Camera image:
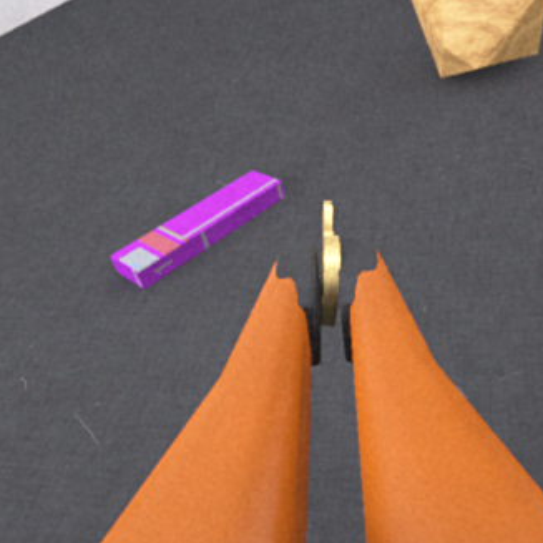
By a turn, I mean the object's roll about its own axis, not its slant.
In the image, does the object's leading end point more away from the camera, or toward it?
away
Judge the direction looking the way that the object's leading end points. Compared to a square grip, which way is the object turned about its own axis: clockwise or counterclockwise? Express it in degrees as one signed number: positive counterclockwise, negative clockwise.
-9
